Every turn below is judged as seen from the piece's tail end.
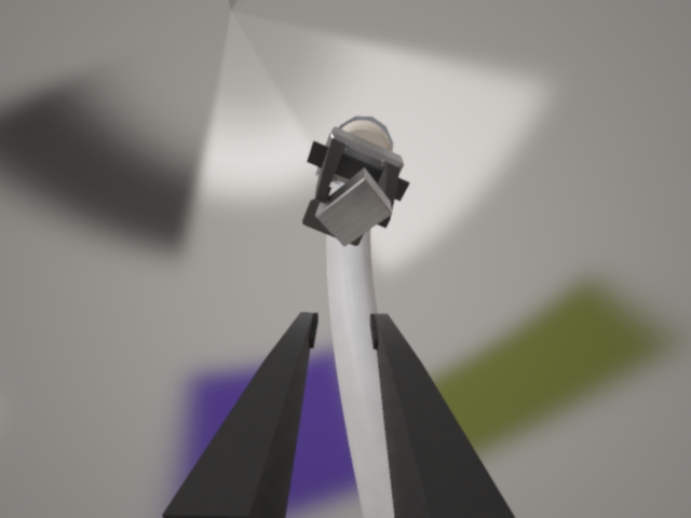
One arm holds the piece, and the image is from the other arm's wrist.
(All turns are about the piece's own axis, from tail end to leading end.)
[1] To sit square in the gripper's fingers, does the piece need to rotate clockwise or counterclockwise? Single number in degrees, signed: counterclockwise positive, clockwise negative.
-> -29
